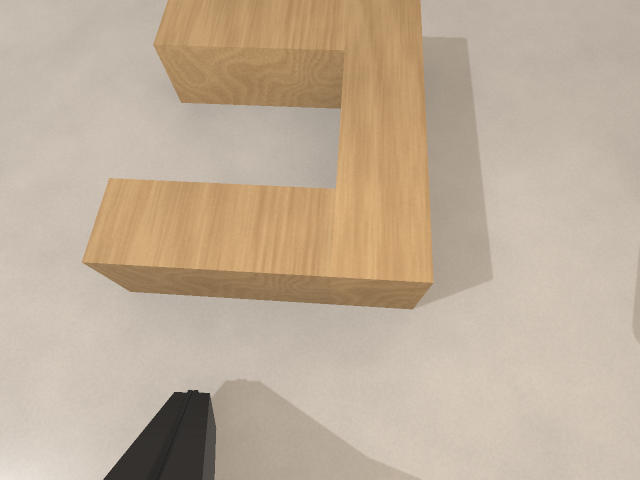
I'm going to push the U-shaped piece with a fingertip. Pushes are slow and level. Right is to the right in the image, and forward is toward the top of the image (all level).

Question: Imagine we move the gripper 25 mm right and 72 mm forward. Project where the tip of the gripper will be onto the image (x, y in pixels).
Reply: (294, 179)

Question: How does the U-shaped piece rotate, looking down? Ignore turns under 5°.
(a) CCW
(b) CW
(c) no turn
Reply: c
